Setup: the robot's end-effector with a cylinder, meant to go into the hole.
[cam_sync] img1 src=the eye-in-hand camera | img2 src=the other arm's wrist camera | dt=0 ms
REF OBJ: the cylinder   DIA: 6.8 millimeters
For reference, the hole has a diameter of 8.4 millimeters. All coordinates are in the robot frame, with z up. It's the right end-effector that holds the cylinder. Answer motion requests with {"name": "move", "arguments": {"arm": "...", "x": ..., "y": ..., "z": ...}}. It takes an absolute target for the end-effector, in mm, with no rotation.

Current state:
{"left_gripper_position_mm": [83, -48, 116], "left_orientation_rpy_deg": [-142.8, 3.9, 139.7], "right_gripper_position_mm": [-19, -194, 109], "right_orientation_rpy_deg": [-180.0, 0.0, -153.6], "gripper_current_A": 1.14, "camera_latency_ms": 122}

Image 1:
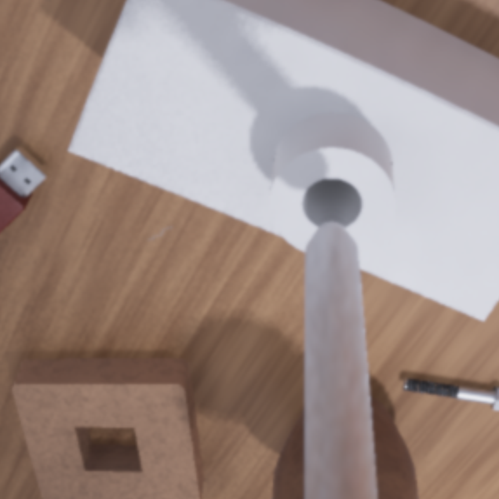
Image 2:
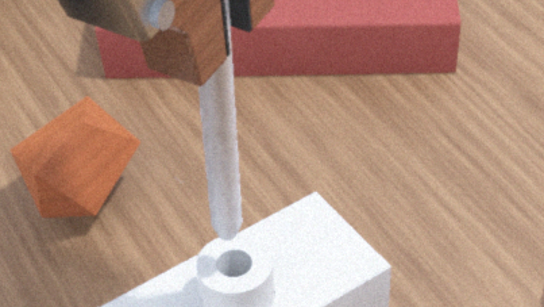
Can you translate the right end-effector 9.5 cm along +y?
{"name": "move", "arguments": {"arm": "right", "x": -19, "y": -99, "z": 109}}

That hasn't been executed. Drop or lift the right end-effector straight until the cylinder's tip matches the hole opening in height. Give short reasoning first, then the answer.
Now at [-19, -194, 109]
Move by [0, 0, -10]
x: -19 + 0 = -19
y: -194 + 0 = -194
z: 109 - 10 = 99
Final answer: {"name": "move", "arguments": {"arm": "right", "x": -19, "y": -194, "z": 99}}
